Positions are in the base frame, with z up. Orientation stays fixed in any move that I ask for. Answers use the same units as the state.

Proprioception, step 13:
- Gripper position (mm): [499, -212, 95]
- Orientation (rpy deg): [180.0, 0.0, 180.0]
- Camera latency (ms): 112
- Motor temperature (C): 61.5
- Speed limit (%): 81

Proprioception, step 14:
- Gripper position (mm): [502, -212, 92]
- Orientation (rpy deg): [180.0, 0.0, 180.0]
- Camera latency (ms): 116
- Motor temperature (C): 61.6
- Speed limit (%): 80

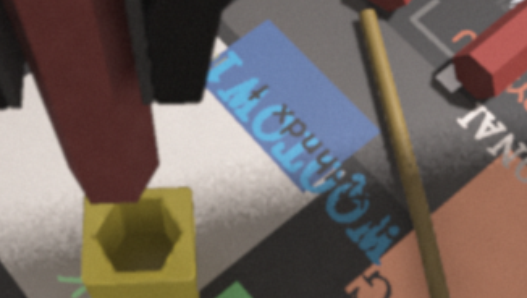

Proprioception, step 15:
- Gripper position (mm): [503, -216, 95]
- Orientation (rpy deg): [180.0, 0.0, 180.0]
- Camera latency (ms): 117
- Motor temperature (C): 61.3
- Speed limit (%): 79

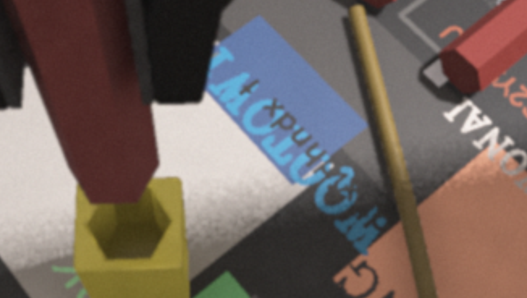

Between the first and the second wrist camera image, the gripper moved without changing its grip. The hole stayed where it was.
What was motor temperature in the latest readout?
61.3 C
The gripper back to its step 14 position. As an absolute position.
[502, -212, 92]
